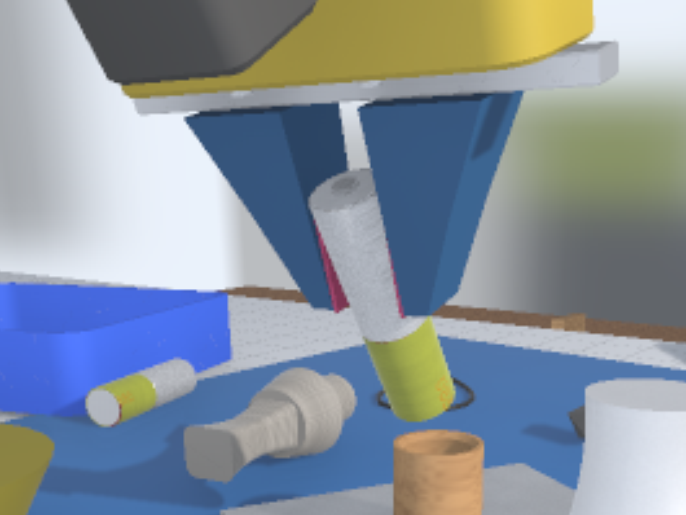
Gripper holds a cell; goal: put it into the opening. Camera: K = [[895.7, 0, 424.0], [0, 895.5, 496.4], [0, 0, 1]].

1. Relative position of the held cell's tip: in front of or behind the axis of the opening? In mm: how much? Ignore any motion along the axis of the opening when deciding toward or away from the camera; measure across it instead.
Hard to tell from this view: probably between 5.0 mm in front and 6.0 mm behind. A closer look or another angle would help.
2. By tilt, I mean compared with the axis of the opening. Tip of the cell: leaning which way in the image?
Right
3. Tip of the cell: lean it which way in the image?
Left
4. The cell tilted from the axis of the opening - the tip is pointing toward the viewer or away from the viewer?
Away
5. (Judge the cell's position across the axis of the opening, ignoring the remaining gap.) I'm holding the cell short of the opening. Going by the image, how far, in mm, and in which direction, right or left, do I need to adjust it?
4.2 mm, right
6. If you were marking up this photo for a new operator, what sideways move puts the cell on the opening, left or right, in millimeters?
Right, 4.2 mm
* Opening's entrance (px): (438,442)
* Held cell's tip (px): (423,400)
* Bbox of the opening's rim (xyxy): [403, 432, 472, 452]
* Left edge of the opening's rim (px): (403,442)
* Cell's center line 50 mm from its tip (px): (366,245)
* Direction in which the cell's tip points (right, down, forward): [0.27, 0.66, 0.70]
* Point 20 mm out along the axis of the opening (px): (438,373)
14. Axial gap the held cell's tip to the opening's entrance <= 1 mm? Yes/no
No
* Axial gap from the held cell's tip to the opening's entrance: 13.2 mm
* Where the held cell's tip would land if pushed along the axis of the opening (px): (423,445)
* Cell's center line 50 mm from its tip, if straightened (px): (423,211)
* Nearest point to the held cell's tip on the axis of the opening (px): (438,397)
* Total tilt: 30°
